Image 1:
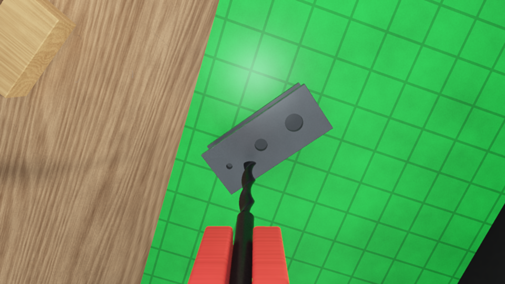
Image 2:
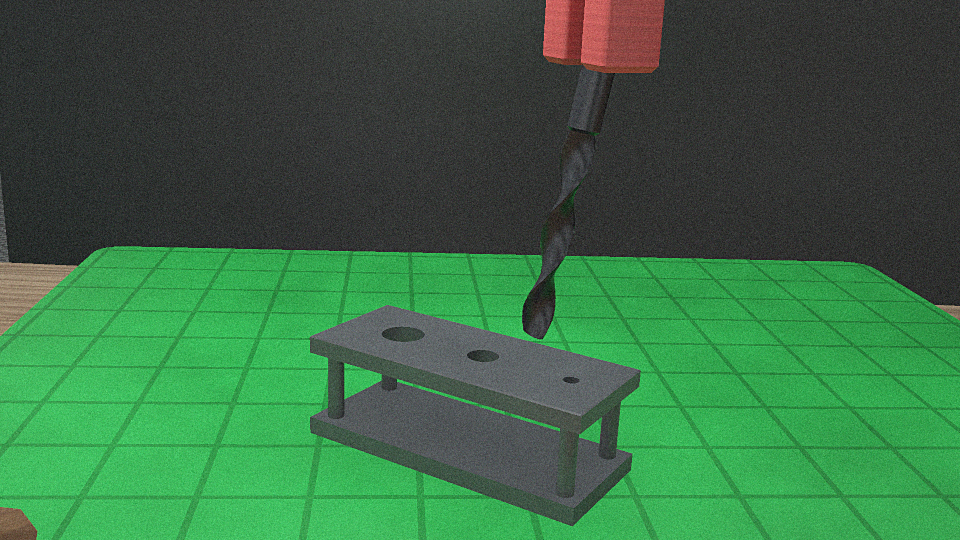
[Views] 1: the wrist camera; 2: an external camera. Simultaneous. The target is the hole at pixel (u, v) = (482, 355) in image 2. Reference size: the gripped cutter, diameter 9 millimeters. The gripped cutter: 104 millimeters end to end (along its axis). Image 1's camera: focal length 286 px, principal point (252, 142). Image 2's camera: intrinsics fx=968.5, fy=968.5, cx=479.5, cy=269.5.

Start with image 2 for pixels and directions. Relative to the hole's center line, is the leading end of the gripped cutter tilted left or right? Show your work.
Leading end at (532, 333)
50 mm back along its center line: (575, 159)
If it were straight, that would be at (544, 156)
The difference has a component of 32.4 px right
At about 3.76 px/mm, that's 32.4 / 3.76 = 8.6 mm
Its rear end leans asin(8.6 / 50) = 10° that way, so its leading end points left
So: Left
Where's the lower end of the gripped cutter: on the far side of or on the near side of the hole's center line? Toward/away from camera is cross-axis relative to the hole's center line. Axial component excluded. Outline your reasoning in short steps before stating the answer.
Image 2: leading end at (532, 333), hole at (482, 355)
Image 1: leading end at (249, 163), hole at (261, 144)
Let g be the gap along the axis, d the offset away from image 2's camera, and s the offset to the right in image 2
s ≈ 13.7 mm
In image 2 it looks 6.8 mm out along the axis: 0.93 g + 0.37 d - 0.01 s = 6.8
In image 1 it looks -8.8 mm across the axis (right is positive): 0.86 d - 0.5 s = -8.8
Solving: g = 8.4 mm, d = -2.3 mm
So: Near side
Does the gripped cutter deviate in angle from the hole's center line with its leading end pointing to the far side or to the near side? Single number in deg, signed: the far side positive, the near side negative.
-4
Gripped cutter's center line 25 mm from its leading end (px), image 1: (248, 183)
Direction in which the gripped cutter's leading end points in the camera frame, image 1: [0.03, -0.41, 0.91]
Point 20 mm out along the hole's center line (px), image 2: (486, 289)
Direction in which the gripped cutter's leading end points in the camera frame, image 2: [-0.22, 0.95, 0.23]
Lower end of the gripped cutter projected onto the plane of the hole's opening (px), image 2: (530, 361)
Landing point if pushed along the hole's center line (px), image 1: (250, 160)
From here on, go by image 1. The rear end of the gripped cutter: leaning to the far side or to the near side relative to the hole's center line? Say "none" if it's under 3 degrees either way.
Far side
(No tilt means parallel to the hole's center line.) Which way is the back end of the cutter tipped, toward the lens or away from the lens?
Away from the lens
